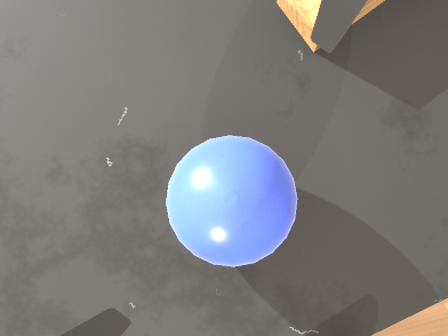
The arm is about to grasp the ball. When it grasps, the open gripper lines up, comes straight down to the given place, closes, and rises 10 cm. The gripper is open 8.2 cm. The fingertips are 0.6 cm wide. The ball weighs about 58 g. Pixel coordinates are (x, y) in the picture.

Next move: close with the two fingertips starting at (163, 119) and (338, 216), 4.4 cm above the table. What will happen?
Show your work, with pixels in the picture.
Way in: clear.
The fingers overlap it by 1.0 cm from their tips.
They meet a corner or a slope.
That's too steep for friction to hold.
Answer: It slips out of the fingers as they lift.
